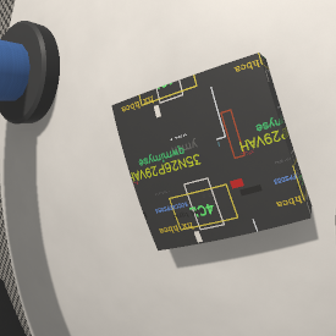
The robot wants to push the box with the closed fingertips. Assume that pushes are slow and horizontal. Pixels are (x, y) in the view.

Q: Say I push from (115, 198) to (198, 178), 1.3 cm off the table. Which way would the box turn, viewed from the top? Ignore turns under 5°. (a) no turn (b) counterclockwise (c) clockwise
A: b
